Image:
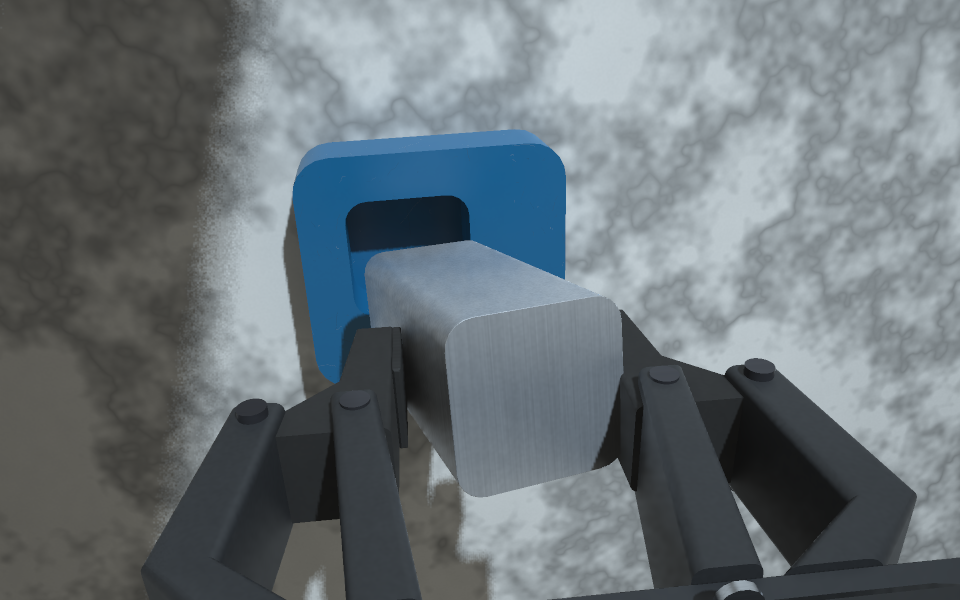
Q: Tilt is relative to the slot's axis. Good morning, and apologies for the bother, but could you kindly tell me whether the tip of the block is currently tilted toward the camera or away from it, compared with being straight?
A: Away
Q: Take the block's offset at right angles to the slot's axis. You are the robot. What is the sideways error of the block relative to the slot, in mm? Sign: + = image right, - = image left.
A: +2.1 mm
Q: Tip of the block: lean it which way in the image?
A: Right
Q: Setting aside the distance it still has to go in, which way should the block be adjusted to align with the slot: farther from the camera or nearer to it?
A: Nearer
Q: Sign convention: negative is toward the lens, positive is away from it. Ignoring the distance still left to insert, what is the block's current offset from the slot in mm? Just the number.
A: 5.1
